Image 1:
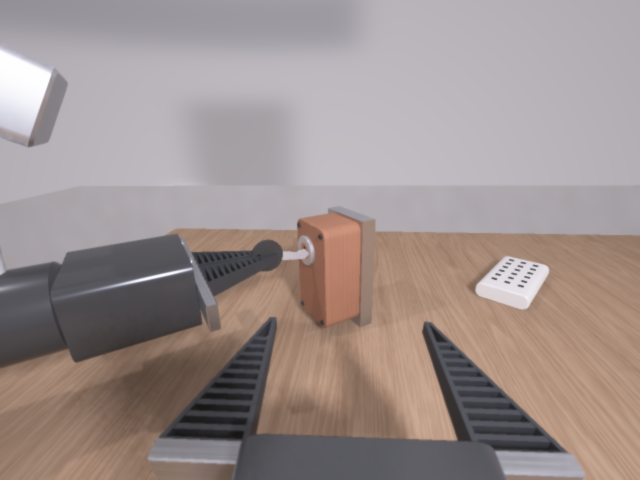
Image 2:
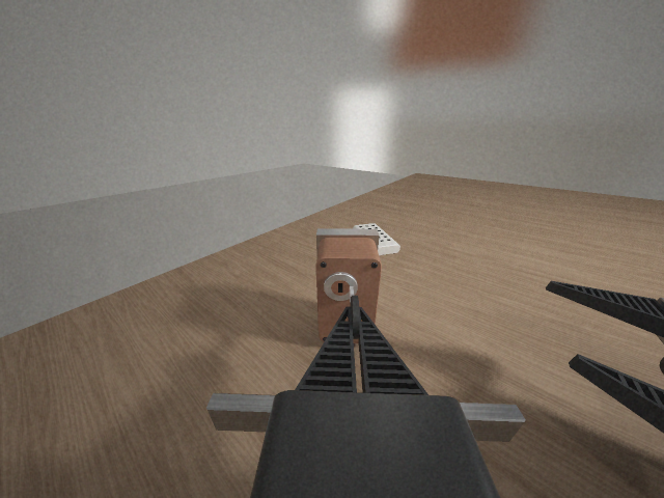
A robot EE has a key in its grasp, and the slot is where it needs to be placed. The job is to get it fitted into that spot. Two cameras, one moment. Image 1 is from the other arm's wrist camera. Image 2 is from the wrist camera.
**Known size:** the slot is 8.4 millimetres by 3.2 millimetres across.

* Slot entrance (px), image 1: (304, 250)
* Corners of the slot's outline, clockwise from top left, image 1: (303, 245), (305, 246), (305, 256), (303, 254)
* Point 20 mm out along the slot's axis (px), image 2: (340, 307)
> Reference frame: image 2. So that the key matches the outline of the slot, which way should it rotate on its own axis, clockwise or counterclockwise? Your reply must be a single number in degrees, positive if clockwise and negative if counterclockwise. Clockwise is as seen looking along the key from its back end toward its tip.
-1
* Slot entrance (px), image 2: (340, 288)
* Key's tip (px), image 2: (350, 288)
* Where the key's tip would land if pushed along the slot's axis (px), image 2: (350, 287)
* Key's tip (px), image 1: (307, 253)
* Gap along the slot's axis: 1.1 mm
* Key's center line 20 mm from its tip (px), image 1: (284, 254)
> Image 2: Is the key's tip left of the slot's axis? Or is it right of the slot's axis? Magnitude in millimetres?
Right, 7.5 mm
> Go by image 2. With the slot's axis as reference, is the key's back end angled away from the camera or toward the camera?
Toward
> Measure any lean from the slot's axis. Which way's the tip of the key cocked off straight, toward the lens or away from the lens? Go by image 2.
Away
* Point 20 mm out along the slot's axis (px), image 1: (281, 256)
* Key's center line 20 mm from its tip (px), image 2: (352, 303)
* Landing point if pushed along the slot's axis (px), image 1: (308, 253)
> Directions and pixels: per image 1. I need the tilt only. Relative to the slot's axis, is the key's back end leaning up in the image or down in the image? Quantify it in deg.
Up, 9°
